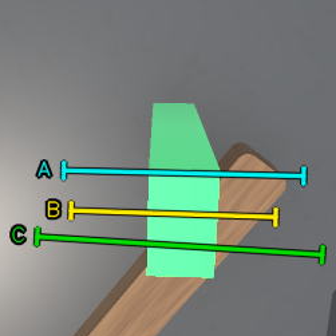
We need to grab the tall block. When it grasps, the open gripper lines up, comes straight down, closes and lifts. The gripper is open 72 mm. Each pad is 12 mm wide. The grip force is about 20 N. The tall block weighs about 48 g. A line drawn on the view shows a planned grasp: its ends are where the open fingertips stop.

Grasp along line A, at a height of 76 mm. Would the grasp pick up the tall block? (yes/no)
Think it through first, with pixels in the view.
Open fingertips: [63, 170] and [303, 175]
Way in: clear.
The fingers overlap it by 25 mm from their tips.
Width at the pads: 17 mm
Once gripped, the pads press on it head-on.
Weight: about 48 g
Center of mass: [176, 168], 6 mm horizontally from the middle of where it's gripped
The pads can hold that.
Answer: yes
